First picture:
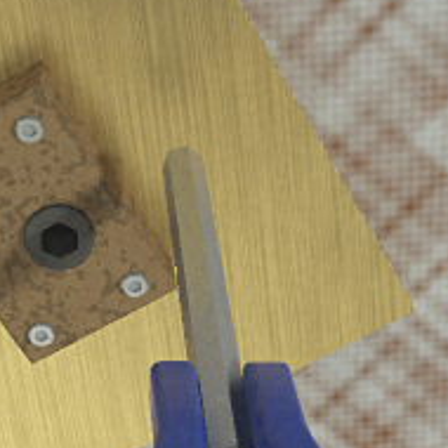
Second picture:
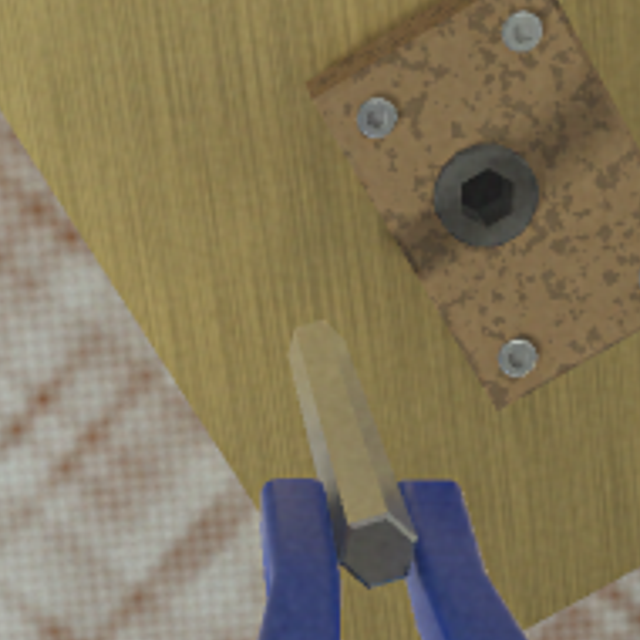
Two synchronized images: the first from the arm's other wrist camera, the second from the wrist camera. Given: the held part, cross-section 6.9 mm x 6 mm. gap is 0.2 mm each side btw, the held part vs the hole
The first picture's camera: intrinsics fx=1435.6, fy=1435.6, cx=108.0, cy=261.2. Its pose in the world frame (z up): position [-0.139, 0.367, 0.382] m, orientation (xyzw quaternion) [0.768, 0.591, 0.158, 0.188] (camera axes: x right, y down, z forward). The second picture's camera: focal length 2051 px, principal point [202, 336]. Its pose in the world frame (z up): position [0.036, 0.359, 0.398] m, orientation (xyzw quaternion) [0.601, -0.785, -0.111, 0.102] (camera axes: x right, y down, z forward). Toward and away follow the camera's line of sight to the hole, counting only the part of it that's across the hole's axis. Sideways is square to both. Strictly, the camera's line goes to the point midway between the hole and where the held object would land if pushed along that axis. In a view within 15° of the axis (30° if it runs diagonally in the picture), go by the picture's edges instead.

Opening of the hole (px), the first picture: [59, 240]
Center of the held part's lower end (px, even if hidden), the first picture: [182, 162]
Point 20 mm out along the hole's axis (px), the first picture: [57, 298]
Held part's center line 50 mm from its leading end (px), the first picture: [210, 341]
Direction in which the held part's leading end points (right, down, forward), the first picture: [-0.03, -0.54, 0.84]
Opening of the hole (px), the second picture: [487, 198]
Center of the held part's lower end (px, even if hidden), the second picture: [315, 346]
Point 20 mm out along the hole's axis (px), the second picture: [516, 240]
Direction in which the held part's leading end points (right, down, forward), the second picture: [-0.01, -0.22, 0.98]
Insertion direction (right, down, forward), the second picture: [-0.03, -0.30, 0.95]
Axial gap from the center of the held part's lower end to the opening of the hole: 4.6 mm
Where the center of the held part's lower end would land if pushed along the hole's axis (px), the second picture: [312, 335]
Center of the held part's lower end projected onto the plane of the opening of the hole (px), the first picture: [180, 150]
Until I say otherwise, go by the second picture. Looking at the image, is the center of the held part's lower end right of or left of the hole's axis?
Left
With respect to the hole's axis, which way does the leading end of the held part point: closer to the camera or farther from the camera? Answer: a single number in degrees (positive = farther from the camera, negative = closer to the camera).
4
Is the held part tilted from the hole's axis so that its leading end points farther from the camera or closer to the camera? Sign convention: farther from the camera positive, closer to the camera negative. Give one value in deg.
4
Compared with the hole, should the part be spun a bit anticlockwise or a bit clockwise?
anticlockwise
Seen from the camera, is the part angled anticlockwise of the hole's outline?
No
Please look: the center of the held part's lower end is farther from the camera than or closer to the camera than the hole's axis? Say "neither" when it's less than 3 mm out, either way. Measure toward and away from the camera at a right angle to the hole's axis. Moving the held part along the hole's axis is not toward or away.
Farther
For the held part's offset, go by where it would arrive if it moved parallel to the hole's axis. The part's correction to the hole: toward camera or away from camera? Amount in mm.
Toward camera, 6.7 mm.
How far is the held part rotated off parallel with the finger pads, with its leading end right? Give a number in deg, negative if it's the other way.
1
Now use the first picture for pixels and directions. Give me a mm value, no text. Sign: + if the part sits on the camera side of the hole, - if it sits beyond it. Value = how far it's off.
15.5
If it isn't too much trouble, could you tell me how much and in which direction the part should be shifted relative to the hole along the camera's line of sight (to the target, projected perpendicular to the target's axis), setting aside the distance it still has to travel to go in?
15.5 mm away from the camera
